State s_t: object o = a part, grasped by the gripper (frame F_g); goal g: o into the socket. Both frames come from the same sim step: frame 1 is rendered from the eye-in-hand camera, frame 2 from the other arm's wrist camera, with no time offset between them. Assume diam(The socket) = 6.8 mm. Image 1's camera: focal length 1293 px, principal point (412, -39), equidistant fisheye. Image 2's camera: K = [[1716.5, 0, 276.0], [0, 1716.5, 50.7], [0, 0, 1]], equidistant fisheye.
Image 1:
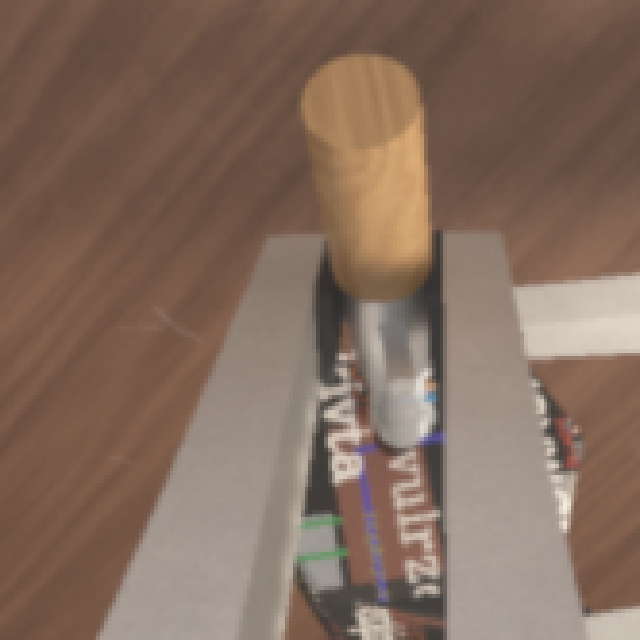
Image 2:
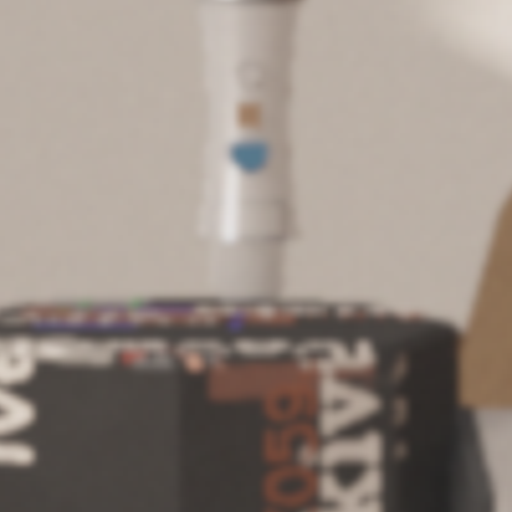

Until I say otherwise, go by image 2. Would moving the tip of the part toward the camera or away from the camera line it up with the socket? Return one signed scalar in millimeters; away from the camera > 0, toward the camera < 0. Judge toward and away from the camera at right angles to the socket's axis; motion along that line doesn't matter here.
1.1
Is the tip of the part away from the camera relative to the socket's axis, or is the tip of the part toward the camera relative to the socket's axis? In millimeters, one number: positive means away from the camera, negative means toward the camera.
-1.1
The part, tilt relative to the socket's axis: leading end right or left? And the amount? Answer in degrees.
0°
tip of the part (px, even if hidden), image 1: (403, 431)
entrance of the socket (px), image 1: (395, 432)
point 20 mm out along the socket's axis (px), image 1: (388, 375)
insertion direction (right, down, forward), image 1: [0.03, 0.68, 0.73]
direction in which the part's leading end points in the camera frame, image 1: [0.04, 0.68, 0.73]
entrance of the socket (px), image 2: (256, 318)
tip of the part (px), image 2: (249, 300)
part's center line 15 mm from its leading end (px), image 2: (249, 131)
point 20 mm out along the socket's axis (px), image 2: (256, 94)
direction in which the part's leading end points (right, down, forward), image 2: [0.00, 1.00, -0.05]
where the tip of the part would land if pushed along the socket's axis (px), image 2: (249, 319)
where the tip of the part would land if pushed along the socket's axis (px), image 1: (404, 435)
